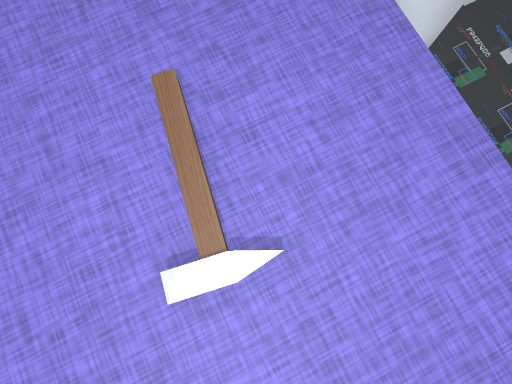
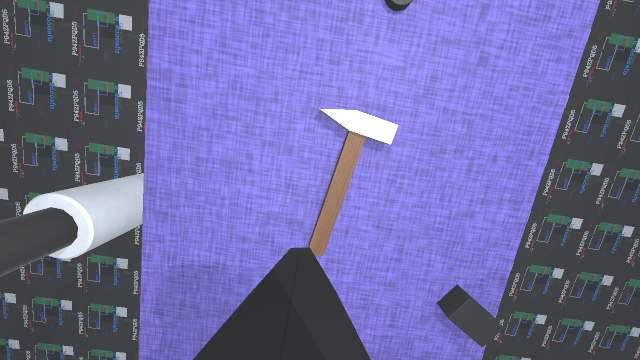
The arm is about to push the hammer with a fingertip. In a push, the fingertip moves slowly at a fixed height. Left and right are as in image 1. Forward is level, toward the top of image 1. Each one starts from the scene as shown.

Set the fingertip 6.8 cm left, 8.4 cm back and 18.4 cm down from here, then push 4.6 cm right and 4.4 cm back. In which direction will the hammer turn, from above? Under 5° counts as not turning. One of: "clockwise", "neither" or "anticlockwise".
anticlockwise

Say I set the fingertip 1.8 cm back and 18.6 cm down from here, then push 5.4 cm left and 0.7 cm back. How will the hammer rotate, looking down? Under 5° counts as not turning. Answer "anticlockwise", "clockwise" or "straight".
anticlockwise

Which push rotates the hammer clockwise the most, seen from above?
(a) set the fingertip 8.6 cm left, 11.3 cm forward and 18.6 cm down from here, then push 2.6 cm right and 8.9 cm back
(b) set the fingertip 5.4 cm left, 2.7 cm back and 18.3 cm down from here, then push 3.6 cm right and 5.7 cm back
(b)
